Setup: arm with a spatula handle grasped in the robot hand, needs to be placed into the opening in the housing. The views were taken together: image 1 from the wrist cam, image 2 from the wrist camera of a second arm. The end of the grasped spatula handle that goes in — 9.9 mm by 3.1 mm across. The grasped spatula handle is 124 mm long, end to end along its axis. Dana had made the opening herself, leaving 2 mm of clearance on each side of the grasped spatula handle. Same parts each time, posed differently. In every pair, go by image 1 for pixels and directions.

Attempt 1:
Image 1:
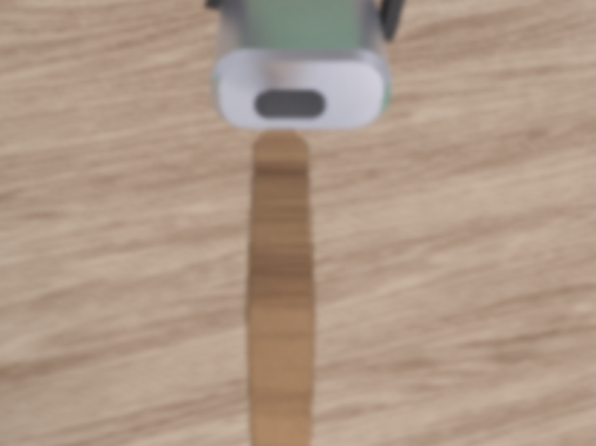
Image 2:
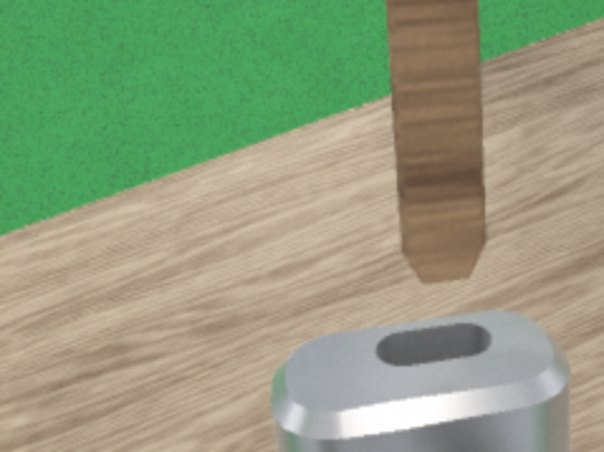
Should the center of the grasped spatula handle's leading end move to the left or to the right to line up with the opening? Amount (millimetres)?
1.8 mm right
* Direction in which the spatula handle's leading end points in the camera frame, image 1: [-0.01, -0.53, 0.85]

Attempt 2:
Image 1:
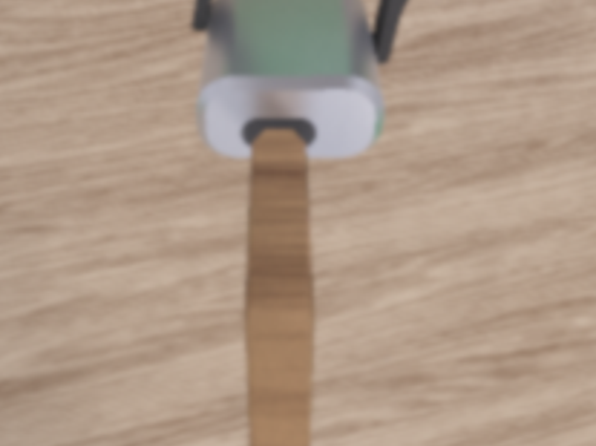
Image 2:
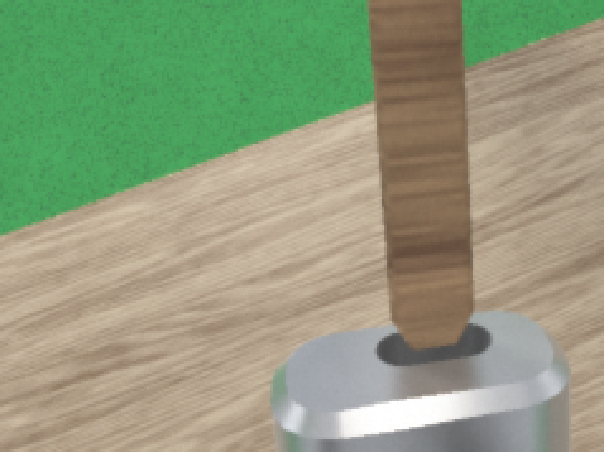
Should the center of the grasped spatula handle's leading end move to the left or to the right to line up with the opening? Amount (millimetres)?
0.0 mm
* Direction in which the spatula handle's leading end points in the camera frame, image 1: [-0.01, -0.53, 0.85]

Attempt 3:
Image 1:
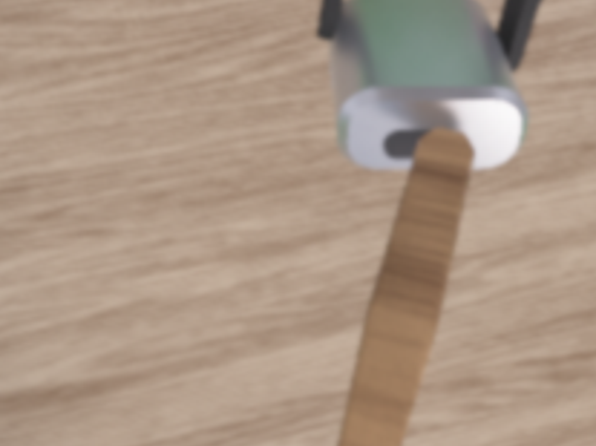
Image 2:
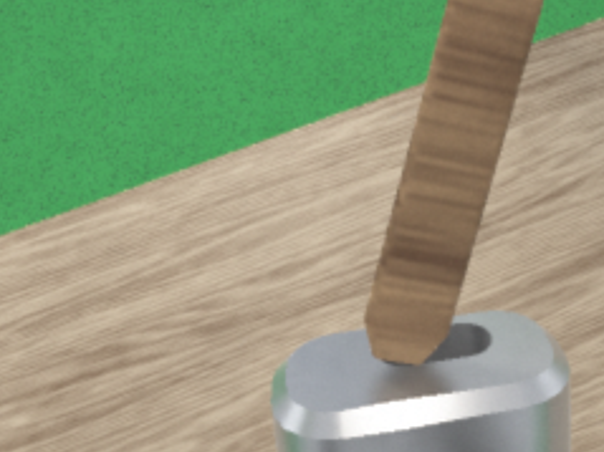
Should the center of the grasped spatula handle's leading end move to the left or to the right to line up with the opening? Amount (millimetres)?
5.4 mm left
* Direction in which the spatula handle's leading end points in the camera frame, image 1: [0.30, -0.53, 0.79]

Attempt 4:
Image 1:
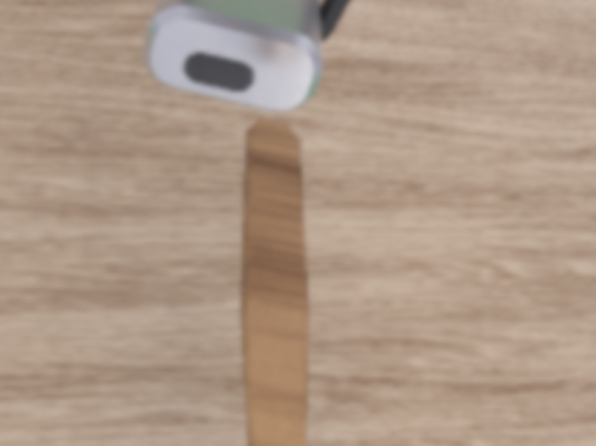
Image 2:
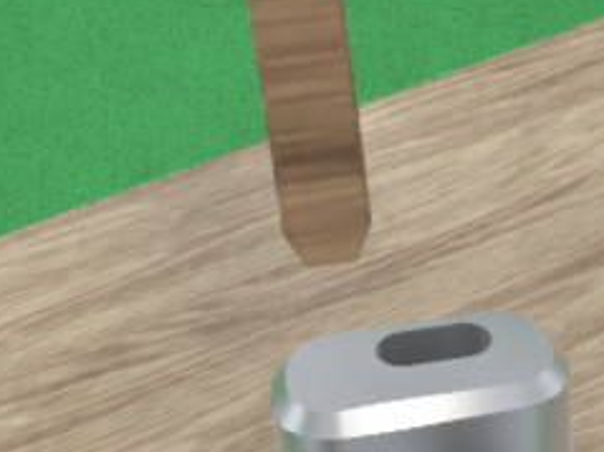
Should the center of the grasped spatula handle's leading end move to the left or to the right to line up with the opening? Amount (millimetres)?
10.6 mm left
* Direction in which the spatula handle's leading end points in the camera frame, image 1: [-0.02, -0.55, 0.83]

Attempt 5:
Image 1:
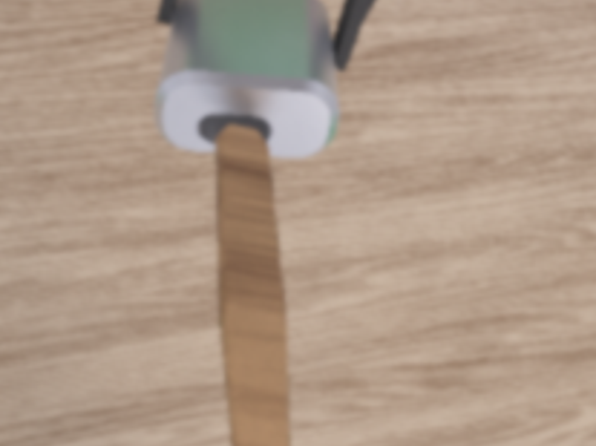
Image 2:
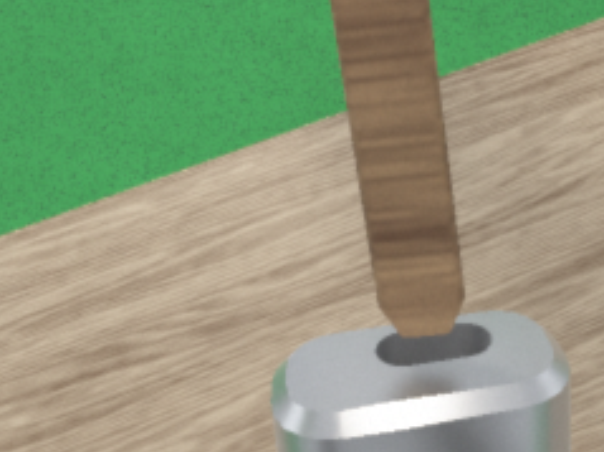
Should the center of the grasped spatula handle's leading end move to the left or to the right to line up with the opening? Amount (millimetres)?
1.3 mm left
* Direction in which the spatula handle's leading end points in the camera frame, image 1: [-0.08, -0.54, 0.84]
